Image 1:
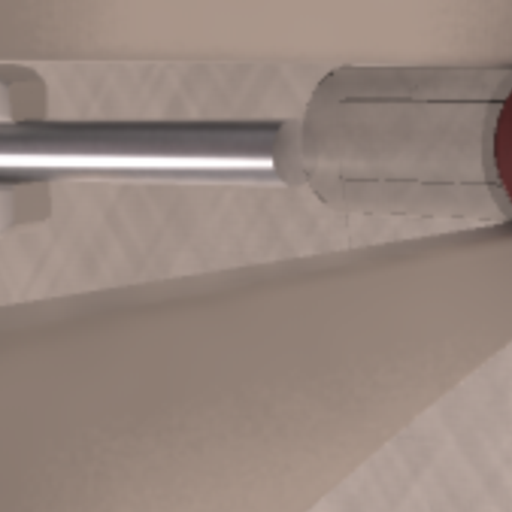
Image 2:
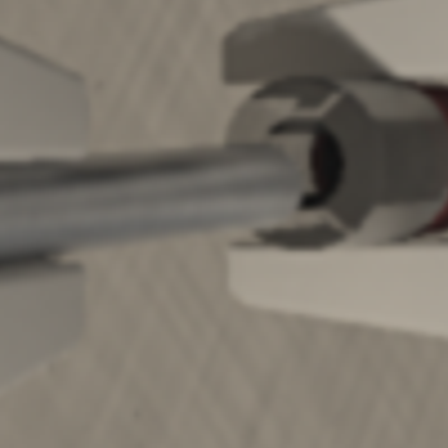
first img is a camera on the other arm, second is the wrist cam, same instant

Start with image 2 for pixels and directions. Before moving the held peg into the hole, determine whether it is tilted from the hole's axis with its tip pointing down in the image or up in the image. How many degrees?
1° up
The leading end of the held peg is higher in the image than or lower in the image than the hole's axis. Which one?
Lower
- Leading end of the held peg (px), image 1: [295, 152]
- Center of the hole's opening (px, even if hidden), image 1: [348, 139]
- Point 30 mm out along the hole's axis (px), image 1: [55, 131]
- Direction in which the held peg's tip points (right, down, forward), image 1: [0.86, -0.02, -0.51]
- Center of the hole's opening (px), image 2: [299, 164]
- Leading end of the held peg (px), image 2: [263, 184]
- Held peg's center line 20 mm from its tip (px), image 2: [124, 198]
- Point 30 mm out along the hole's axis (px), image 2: [96, 172]
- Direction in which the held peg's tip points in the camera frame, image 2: [0.38, -0.04, 0.92]
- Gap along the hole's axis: 5.3 mm
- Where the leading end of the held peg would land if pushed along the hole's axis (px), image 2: [293, 182]
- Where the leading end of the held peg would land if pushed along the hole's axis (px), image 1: [351, 154]
